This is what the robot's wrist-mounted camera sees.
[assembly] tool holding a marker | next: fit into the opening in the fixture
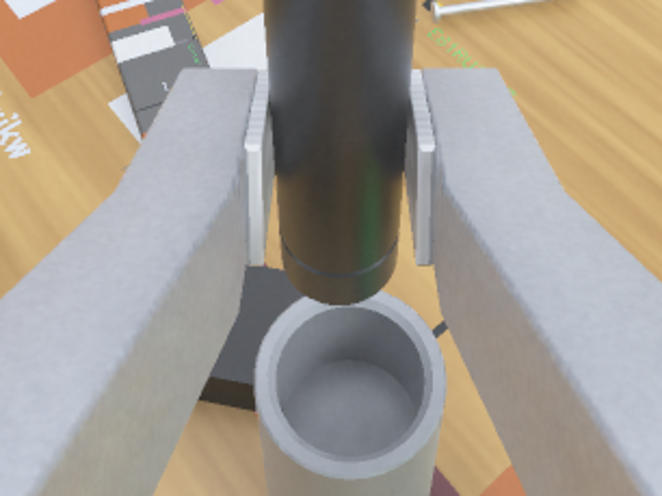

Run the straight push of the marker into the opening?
Yes. It's lined up and straight, so slide it straight in.
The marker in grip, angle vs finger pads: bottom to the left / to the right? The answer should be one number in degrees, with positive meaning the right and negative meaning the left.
0
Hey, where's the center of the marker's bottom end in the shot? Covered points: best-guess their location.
[339, 254]
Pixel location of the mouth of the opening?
[350, 374]
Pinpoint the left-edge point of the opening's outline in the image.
[275, 373]
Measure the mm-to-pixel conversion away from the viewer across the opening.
6.4
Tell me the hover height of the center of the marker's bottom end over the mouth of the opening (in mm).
34 mm
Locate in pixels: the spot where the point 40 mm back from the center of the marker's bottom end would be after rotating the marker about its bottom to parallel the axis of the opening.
[339, 61]
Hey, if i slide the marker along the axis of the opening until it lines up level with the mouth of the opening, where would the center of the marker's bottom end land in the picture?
[339, 366]
